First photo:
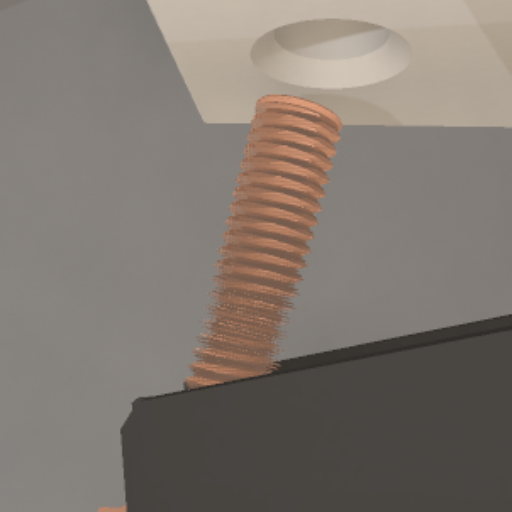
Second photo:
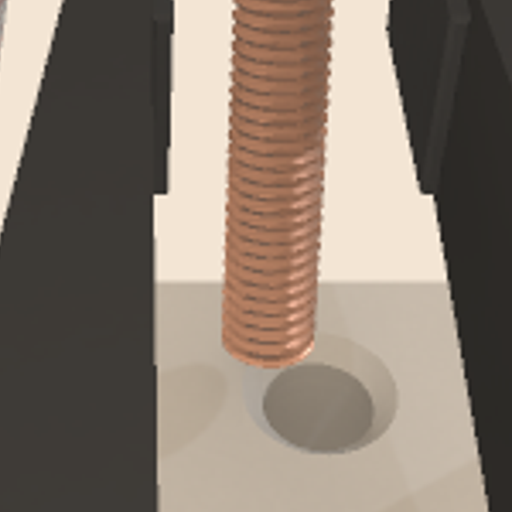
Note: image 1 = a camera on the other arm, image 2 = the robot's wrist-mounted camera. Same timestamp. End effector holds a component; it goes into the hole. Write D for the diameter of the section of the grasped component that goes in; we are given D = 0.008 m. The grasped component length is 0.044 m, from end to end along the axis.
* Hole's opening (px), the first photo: x=331, y=57
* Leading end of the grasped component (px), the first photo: x=300, y=112
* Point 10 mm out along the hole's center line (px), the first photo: x=329, y=180
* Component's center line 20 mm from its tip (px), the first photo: x=242, y=334
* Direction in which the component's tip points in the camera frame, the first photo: [0.25, -0.97, 0.03]
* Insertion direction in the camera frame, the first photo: [0.01, -1.00, 0.03]
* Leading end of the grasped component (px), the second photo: x=267, y=342
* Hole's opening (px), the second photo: x=319, y=390
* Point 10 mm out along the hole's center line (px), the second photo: x=329, y=303
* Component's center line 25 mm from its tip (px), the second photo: x=280, y=65
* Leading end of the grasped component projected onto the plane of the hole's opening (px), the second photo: x=265, y=368
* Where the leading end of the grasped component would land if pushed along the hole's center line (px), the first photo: x=300, y=78

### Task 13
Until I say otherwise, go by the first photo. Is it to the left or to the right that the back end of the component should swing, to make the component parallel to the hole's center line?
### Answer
Right

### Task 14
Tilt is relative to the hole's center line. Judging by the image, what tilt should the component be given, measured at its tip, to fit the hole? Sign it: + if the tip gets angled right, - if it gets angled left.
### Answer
-13°

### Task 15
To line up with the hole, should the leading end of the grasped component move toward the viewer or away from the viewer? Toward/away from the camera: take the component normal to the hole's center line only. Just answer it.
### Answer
Toward

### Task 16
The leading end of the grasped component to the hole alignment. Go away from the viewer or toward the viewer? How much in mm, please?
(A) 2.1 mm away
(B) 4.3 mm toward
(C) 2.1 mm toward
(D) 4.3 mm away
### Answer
B

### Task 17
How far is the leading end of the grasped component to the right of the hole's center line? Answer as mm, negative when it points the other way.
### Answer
-2.5

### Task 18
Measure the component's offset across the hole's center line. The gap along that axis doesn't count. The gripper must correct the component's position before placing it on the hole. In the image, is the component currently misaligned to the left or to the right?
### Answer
To the left

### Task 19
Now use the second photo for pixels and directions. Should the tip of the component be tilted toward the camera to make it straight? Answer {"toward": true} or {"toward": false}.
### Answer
{"toward": false}

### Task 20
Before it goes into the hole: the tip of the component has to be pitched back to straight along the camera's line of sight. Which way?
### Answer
Away from the lens

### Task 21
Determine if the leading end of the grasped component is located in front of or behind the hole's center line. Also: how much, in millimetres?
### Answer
Behind, 1.8 mm

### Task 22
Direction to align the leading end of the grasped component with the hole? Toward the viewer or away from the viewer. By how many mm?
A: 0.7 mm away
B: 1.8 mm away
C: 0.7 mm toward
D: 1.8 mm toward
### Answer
D

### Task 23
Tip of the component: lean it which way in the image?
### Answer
Left

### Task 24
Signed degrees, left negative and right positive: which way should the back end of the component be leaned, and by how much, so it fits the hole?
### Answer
+2°
